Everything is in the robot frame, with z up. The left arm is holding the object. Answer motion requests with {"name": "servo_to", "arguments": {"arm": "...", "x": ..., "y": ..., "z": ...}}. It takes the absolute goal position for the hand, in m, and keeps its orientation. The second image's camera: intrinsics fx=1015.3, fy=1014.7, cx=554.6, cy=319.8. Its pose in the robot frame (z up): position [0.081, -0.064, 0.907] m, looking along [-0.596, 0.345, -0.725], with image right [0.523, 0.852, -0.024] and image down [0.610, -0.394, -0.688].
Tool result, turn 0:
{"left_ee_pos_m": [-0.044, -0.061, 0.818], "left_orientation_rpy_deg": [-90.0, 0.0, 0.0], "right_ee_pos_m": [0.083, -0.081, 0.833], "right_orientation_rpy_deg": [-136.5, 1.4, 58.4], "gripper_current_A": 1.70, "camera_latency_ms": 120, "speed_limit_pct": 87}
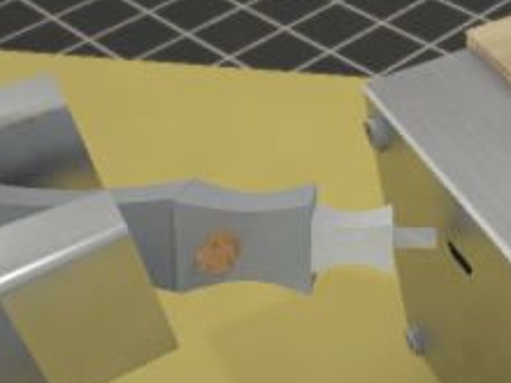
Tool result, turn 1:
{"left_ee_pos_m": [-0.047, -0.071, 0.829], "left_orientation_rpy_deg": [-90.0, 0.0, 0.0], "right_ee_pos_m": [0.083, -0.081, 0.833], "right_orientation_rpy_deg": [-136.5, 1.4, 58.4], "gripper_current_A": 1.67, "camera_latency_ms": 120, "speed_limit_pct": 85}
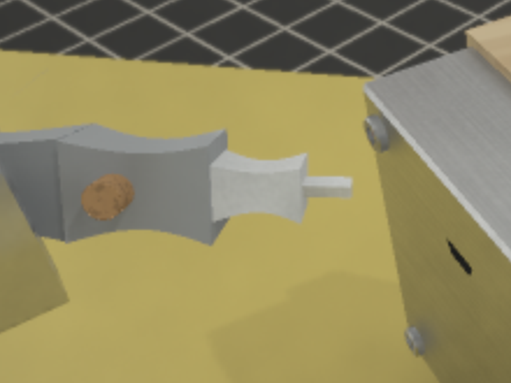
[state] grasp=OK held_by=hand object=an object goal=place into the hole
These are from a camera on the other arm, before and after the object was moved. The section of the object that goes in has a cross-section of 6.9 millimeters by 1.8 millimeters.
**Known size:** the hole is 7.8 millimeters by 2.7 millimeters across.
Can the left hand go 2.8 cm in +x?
{"name": "servo_to", "arguments": {"arm": "left", "x": -0.019, "y": -0.071, "z": 0.829}}
